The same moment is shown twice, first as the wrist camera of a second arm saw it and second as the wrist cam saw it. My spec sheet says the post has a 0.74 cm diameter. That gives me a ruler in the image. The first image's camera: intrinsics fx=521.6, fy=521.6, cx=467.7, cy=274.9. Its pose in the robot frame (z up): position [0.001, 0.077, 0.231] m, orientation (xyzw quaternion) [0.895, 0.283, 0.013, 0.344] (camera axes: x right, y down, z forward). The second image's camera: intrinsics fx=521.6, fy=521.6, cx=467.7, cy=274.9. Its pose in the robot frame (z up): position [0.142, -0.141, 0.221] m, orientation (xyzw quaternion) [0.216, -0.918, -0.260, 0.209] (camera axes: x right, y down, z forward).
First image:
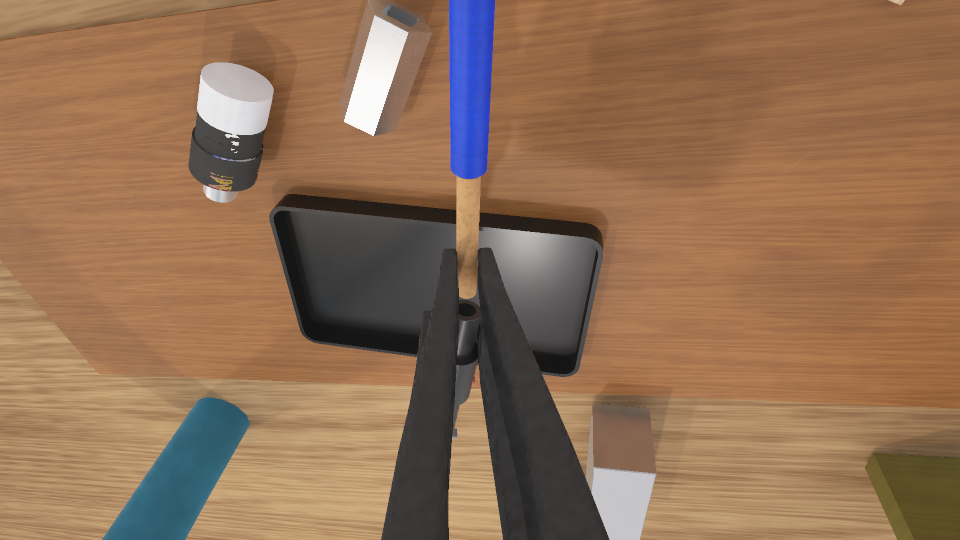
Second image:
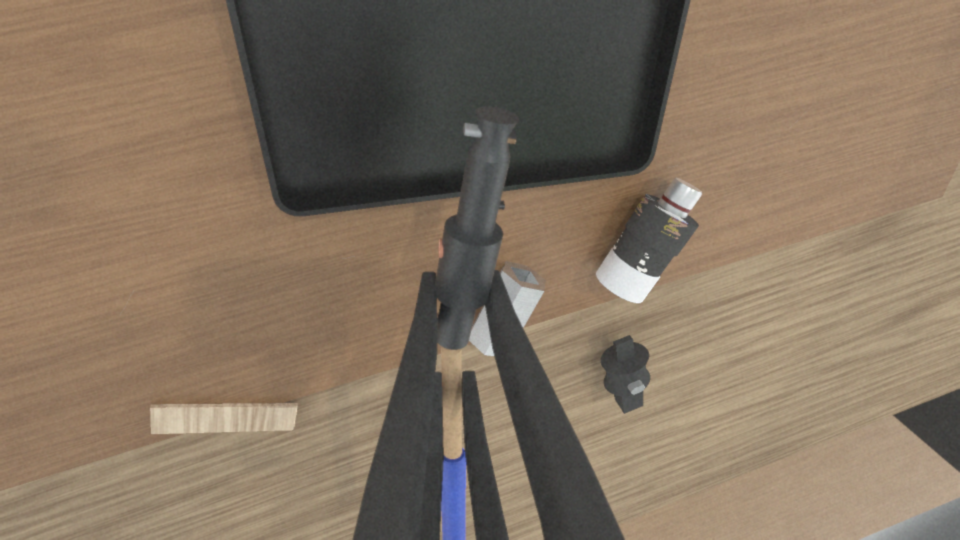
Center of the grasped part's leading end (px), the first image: (466, 309)
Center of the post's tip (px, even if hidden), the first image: (466, 293)
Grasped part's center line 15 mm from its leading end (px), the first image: (460, 338)
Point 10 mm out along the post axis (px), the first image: (466, 310)
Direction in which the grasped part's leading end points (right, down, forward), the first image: [0.16, -0.79, -0.59]
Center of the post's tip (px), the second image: (451, 346)
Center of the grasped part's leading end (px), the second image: (451, 337)
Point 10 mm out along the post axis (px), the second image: (450, 323)
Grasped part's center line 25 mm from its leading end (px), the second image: (463, 282)
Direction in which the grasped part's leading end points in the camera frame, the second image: [-0.16, 0.78, 0.60]
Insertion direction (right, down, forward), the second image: [0.00, 0.87, 0.49]
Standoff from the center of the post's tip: 6.0 mm
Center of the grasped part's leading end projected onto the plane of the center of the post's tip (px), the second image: (452, 351)
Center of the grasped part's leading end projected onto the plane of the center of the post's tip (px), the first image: (466, 299)
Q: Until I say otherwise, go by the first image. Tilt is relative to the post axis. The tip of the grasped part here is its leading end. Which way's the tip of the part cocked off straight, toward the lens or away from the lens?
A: Away
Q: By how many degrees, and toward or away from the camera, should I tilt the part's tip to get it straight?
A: 9 degrees, toward the camera.
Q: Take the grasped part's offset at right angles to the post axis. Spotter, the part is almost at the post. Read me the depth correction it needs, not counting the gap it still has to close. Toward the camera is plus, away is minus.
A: -3.0 mm
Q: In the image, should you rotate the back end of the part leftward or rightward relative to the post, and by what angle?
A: Rightward, 8°
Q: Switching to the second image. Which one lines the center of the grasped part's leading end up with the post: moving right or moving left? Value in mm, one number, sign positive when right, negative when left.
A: -0.3
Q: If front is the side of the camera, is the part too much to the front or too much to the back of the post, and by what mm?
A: Too much to the front, 3.0 mm.
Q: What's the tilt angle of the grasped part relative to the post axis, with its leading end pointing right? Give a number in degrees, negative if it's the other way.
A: -9
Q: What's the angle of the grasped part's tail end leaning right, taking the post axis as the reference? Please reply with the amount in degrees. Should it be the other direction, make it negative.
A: 9
